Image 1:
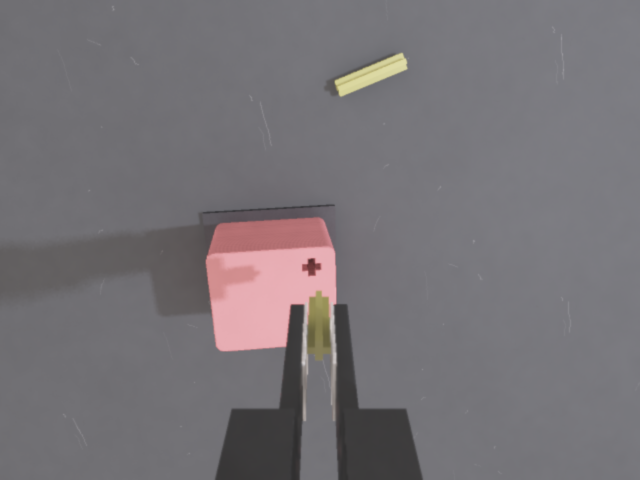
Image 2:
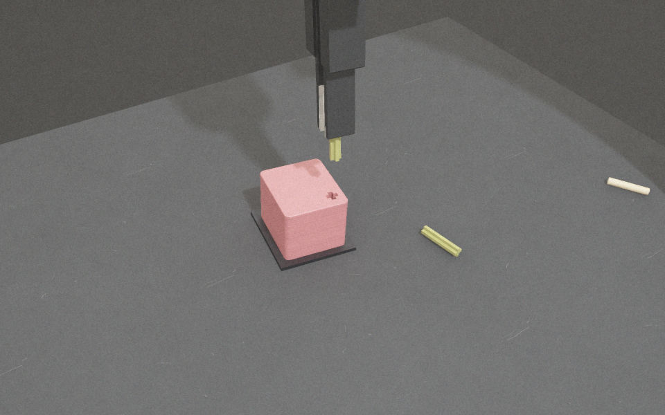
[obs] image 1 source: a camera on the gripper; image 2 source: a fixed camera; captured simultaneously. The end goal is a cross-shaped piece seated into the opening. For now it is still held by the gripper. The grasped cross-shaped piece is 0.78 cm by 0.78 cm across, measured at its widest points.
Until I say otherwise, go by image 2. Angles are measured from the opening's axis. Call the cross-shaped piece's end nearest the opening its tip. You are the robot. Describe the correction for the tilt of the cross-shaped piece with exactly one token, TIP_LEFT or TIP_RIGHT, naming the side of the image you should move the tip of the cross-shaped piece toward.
TIP_LEFT
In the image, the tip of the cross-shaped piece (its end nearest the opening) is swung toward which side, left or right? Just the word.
right
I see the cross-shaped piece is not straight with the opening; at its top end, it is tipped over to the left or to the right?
It is tipped to the left.
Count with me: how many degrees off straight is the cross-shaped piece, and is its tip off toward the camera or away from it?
4 degrees, toward the camera.
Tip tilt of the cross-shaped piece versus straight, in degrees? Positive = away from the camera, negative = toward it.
-4°
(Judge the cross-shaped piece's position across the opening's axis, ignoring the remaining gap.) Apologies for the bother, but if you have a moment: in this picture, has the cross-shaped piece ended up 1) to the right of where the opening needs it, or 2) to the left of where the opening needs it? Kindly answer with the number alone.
1
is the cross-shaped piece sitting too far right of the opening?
yes
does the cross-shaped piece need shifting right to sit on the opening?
no
